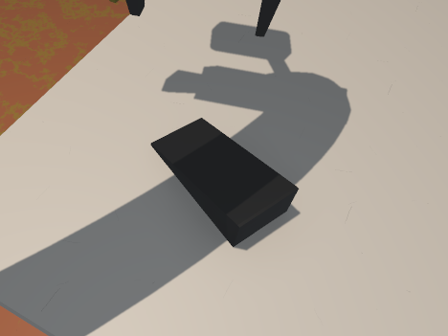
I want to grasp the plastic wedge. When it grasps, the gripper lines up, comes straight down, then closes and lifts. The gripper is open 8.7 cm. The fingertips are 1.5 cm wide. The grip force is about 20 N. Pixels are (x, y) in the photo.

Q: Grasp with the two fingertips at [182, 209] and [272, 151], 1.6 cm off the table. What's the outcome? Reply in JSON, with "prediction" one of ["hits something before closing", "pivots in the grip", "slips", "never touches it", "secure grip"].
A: {"prediction": "secure grip"}
